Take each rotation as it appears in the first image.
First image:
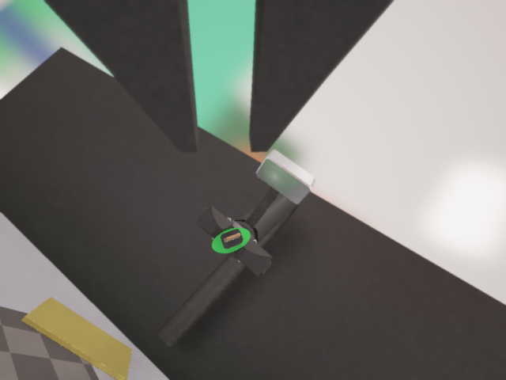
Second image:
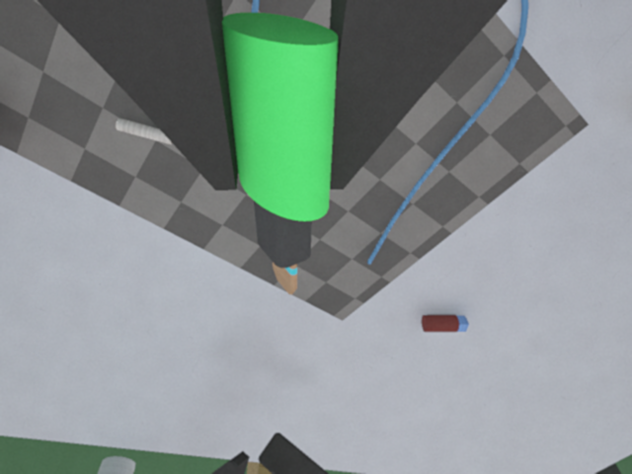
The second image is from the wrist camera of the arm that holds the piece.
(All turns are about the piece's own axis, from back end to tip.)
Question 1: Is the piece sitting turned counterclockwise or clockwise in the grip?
clockwise
